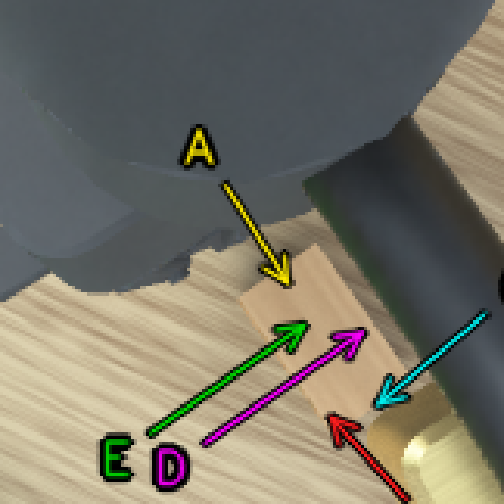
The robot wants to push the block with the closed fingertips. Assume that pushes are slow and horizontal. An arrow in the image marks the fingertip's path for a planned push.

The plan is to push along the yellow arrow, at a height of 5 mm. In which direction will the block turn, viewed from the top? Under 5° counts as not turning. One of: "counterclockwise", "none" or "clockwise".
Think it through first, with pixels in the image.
The push goes from (225, 184) to (287, 282).
In the image, it goes mostly down.
The center of mass is at (323, 340).
The push's line passes through the center of mass.
Pushing down, through the center of mass, slides it with almost no turn.
Answer: none
